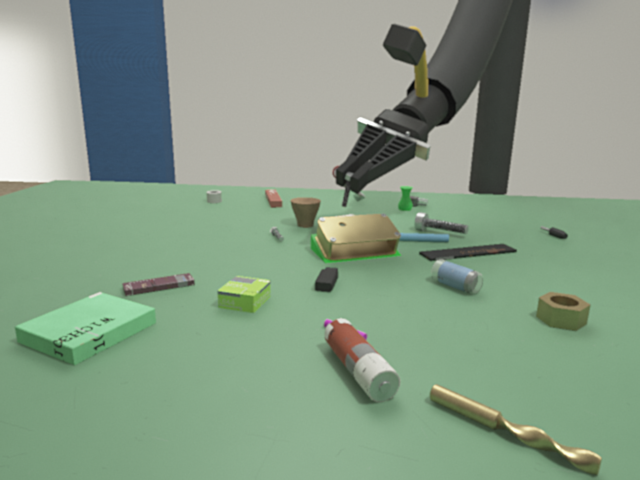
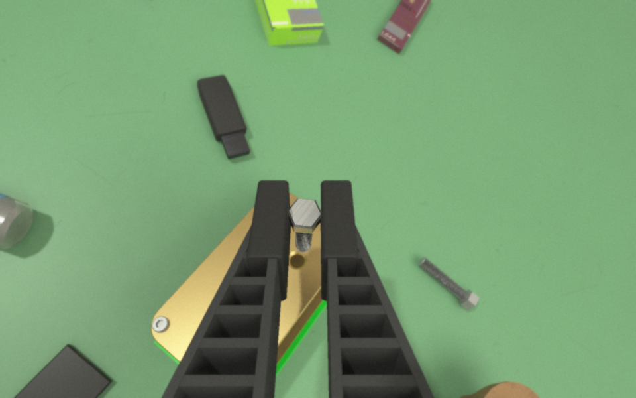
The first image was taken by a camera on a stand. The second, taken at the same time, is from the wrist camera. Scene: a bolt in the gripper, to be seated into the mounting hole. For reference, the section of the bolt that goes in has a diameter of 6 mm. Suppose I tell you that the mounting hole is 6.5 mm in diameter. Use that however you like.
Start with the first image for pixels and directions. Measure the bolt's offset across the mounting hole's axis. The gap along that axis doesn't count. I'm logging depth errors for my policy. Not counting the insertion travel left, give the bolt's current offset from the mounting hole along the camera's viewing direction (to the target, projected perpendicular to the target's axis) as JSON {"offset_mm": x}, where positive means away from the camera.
{"offset_mm": 3.6}
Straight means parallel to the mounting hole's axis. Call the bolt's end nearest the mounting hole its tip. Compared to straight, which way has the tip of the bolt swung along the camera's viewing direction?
Toward the camera
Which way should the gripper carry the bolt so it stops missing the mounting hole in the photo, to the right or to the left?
It should carry it to the right.
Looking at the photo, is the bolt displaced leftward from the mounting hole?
Yes
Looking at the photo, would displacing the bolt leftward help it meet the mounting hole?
No
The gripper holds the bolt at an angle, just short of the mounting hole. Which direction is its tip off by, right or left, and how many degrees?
Left, 2.4 degrees
